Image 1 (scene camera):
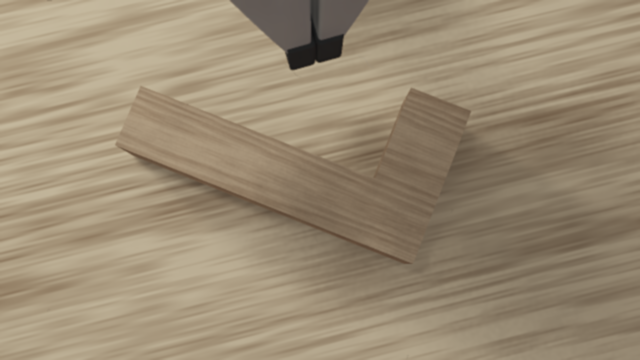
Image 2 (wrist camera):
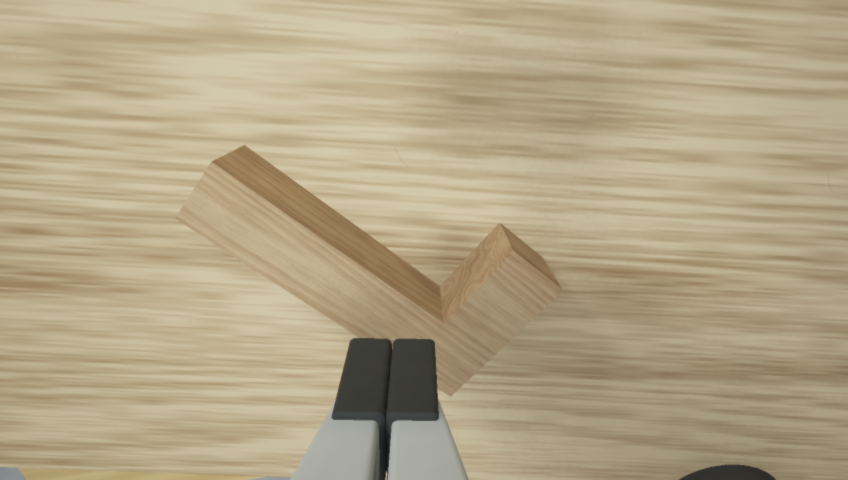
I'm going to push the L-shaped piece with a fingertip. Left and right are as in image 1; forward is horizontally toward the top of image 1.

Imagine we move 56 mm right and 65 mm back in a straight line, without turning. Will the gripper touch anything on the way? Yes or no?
No
